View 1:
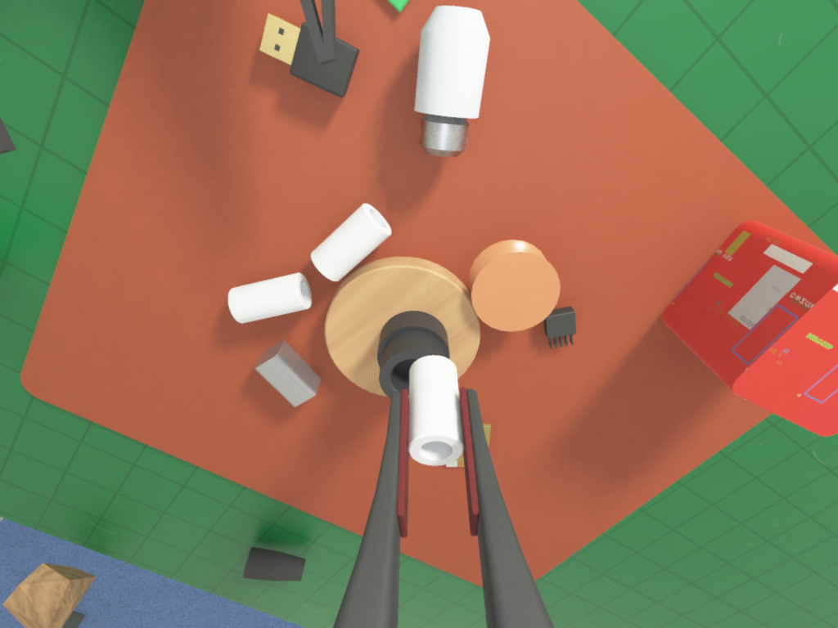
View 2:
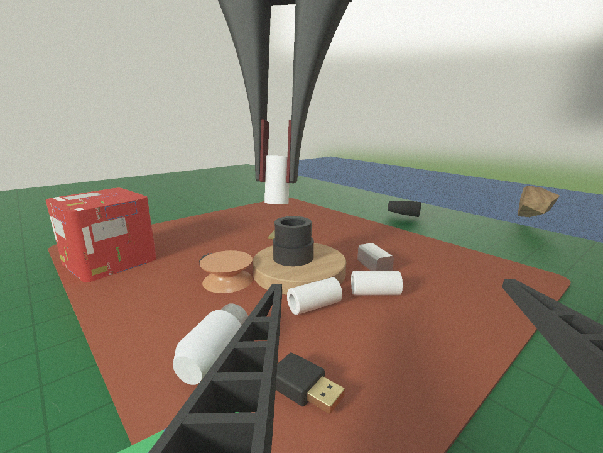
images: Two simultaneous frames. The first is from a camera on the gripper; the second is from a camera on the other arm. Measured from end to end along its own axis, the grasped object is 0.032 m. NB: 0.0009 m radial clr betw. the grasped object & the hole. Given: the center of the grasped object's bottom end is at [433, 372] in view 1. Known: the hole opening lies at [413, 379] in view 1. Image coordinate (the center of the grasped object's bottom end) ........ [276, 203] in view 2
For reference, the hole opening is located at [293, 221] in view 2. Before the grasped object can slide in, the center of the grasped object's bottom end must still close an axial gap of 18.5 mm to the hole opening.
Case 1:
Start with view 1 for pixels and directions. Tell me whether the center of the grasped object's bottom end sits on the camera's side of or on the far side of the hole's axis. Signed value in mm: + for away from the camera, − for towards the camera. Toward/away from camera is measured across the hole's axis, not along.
-16.9
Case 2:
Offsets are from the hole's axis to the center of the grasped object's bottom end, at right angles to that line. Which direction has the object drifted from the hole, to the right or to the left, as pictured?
It has drifted to the right.
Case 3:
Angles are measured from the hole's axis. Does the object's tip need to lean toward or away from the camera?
It needs to lean away from the camera.
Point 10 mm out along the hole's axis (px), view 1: [413, 394]
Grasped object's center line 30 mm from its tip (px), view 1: [435, 445]
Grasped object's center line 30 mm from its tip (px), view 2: [278, 159]
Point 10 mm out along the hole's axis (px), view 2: [292, 208]
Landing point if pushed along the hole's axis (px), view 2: [277, 228]
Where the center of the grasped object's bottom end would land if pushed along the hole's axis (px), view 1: [431, 344]
